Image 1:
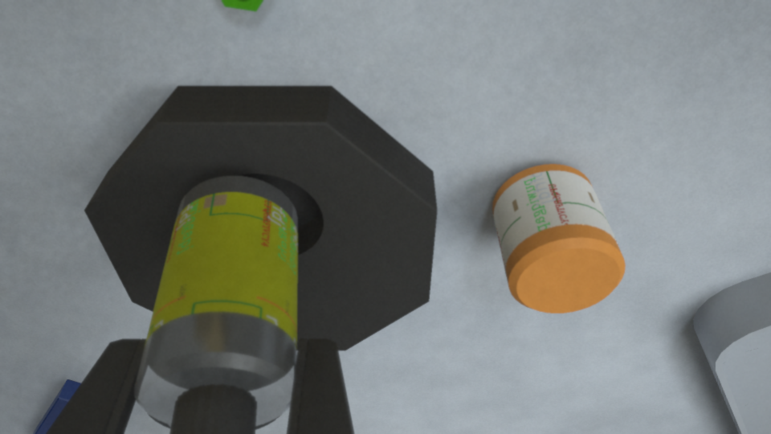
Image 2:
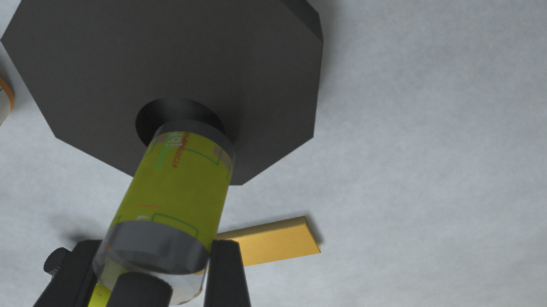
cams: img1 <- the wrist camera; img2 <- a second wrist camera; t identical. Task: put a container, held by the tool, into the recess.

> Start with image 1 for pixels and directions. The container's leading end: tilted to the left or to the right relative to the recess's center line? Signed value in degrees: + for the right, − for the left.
-6
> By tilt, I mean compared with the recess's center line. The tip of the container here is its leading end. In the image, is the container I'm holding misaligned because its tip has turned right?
No
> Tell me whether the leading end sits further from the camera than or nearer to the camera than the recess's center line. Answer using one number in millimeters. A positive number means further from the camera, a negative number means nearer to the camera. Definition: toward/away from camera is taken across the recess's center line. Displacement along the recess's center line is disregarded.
-3
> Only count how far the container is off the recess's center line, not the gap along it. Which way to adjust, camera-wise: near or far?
Far.
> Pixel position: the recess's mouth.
(264, 219)
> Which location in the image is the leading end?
(239, 216)
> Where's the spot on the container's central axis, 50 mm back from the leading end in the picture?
(220, 373)
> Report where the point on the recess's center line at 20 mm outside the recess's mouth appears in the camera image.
(252, 271)
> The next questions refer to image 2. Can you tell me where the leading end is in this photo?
(196, 147)
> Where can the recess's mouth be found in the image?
(180, 132)
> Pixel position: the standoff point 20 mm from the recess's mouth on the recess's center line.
(171, 170)
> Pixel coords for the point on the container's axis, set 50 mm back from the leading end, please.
(153, 262)
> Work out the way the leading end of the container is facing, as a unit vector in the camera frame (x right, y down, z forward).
[0.11, -0.71, 0.69]
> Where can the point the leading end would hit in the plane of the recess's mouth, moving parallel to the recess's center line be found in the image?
(197, 141)
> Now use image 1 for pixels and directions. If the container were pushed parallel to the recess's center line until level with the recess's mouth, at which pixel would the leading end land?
(242, 207)
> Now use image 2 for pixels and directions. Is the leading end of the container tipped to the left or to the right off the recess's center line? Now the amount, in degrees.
Right, 6 deg
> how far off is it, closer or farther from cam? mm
farther, 3 mm
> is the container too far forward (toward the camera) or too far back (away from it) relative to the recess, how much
too far back, 3 mm
